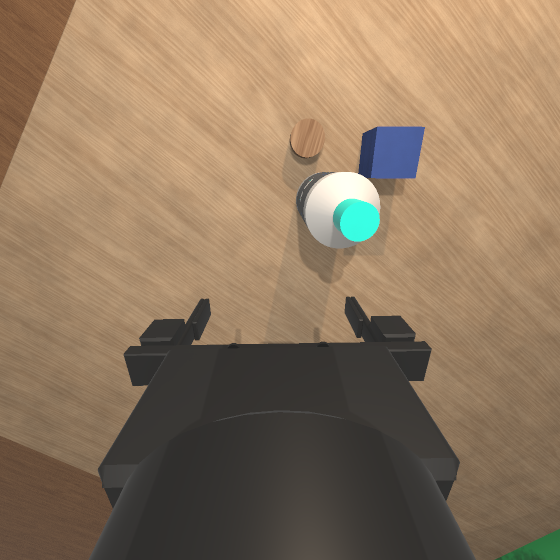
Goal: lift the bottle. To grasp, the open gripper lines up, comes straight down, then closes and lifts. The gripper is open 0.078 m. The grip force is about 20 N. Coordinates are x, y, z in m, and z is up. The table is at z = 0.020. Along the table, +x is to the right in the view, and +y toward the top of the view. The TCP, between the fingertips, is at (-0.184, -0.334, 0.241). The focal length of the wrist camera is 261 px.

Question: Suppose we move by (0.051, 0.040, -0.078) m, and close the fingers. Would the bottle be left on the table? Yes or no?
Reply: No
